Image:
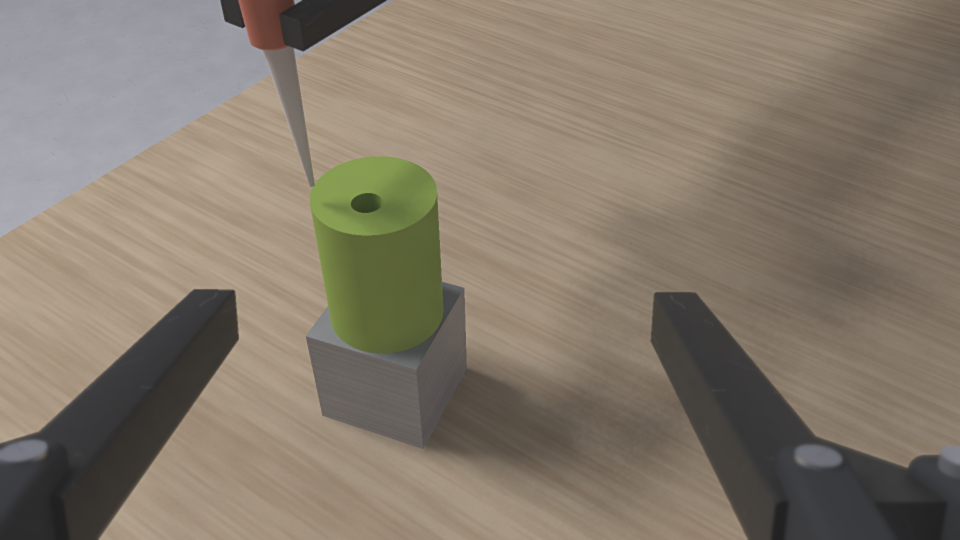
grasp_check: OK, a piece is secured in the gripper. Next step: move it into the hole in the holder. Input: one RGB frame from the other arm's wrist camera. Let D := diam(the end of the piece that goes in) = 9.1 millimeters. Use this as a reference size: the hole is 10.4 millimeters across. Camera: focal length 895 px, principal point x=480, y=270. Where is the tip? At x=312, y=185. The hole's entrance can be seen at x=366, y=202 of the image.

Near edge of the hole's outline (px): x=368, y=212
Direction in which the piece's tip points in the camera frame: [0.08, 0.76, 0.64]
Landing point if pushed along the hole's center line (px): x=314, y=200
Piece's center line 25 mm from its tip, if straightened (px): x=300, y=119
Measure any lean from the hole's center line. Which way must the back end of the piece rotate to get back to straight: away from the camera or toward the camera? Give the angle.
Toward the camera, 4°
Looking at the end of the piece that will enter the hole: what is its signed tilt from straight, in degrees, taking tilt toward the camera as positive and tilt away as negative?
4°
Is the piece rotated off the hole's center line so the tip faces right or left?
Right
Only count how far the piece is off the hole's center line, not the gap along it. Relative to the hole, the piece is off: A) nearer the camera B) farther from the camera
B
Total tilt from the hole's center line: 5 degrees
